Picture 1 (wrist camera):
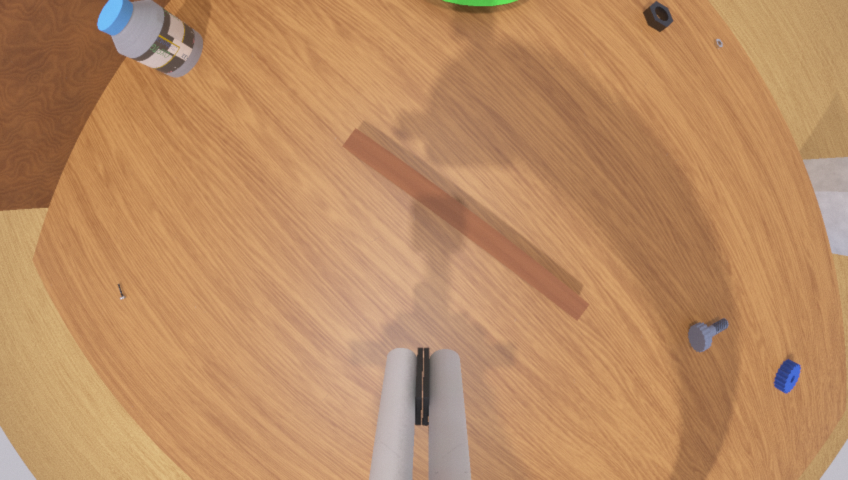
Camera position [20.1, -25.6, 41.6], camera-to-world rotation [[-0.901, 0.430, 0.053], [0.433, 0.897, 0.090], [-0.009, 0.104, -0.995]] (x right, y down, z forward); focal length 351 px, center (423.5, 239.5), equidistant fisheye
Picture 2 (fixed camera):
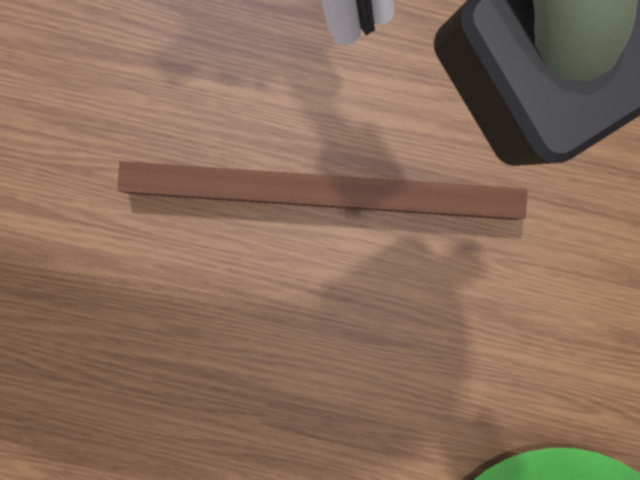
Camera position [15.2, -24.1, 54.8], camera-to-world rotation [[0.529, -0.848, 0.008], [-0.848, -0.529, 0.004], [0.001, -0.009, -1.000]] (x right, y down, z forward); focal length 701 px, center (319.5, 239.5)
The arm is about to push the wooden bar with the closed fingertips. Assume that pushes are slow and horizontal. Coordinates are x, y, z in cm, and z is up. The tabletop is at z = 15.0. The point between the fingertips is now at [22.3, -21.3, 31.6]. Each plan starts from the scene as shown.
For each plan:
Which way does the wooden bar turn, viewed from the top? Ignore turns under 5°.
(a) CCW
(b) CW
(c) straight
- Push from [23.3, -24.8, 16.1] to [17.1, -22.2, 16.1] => c
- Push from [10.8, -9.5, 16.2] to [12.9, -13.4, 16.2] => c
